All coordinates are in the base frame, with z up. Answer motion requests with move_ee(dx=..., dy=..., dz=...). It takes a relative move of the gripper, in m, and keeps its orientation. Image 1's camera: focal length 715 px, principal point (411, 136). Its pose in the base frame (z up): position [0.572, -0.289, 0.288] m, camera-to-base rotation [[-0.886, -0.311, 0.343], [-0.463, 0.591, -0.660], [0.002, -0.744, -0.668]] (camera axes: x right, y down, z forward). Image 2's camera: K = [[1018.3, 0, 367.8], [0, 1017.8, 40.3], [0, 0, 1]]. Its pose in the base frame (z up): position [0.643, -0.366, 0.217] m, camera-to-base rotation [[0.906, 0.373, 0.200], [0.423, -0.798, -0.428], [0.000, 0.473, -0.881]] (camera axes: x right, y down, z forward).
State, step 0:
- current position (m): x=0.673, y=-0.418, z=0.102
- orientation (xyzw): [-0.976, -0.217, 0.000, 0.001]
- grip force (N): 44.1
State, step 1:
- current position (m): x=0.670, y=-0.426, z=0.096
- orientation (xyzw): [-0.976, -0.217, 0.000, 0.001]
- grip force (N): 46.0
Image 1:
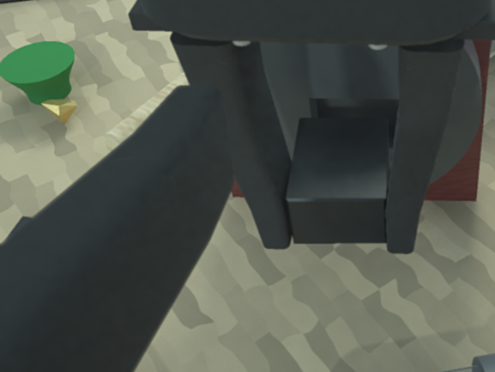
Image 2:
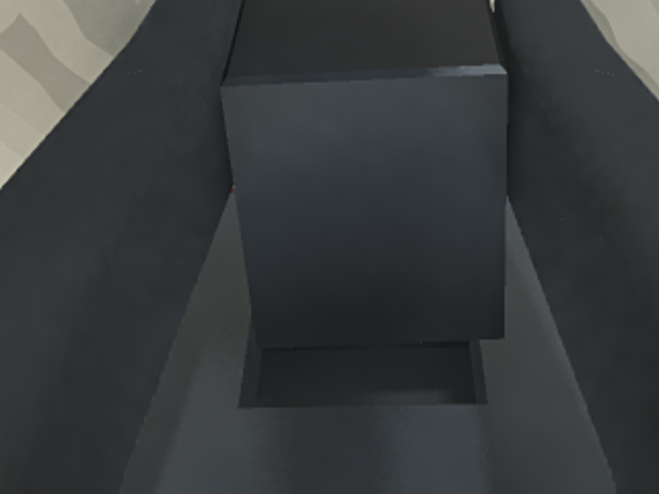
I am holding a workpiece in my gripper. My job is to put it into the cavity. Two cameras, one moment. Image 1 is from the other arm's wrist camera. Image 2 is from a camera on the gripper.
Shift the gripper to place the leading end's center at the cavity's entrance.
move_ee(dx=0.004, dy=-0.013, dz=-0.004)

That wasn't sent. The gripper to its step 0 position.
move_ee(dx=0.003, dy=0.008, dz=0.006)
